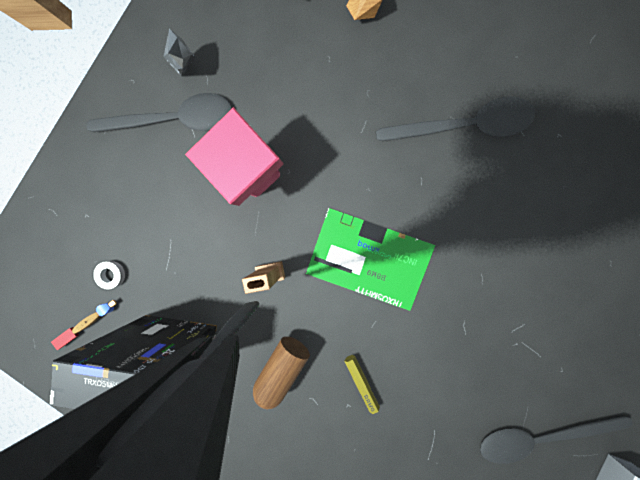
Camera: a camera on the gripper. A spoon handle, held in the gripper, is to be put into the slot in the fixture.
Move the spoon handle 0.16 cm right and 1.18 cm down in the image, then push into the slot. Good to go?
No. That move goes the wrong way. Swing the spoon handle's back end 3° left, pivoting on its leading end. Shift the spoon handle 0.16 cm right and 1.18 cm up in the image. Then push it straight in.
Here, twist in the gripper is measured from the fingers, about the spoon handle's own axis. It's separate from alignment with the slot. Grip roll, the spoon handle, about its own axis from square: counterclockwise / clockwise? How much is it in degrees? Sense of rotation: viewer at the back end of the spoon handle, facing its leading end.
Counterclockwise, 6°
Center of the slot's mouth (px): (255, 284)
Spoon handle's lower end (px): (253, 303)
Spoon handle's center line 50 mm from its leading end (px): (225, 334)
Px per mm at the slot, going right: 1.6
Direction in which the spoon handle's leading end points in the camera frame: [-0.01, -0.04, 1.00]
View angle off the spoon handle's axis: 20°
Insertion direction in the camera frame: [0.04, -0.06, 1.00]
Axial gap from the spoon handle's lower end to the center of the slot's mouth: 0.06 cm
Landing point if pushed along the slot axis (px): (253, 302)
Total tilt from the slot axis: 3°
